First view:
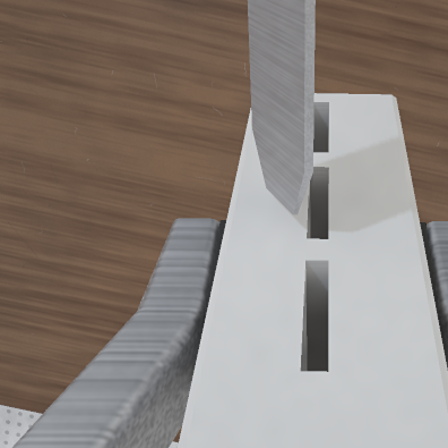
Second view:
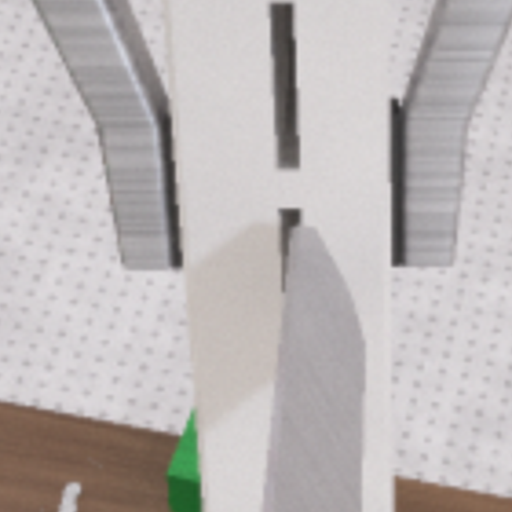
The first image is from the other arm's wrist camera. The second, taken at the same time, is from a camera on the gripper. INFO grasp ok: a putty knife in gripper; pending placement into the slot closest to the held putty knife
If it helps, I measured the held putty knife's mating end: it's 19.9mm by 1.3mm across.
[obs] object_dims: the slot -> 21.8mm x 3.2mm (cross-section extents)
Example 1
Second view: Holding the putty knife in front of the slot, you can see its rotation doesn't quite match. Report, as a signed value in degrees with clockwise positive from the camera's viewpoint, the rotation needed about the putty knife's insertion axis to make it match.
+25 degrees
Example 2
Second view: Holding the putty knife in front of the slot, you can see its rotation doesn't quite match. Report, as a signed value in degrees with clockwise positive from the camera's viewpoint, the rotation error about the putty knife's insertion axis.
-25 degrees
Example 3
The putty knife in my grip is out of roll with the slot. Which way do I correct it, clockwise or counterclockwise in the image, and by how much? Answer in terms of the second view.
Clockwise, by 25°.
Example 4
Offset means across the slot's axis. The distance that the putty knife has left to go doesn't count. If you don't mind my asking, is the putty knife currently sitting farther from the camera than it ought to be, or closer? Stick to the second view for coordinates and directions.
closer
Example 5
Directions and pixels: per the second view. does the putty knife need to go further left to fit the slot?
yes
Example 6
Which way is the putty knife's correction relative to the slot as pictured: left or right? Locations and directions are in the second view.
Left
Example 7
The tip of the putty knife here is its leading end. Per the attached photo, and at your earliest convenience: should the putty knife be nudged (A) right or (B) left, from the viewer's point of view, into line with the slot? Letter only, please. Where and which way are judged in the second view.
B
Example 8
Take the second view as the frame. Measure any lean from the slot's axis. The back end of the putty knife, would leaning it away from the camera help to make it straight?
No
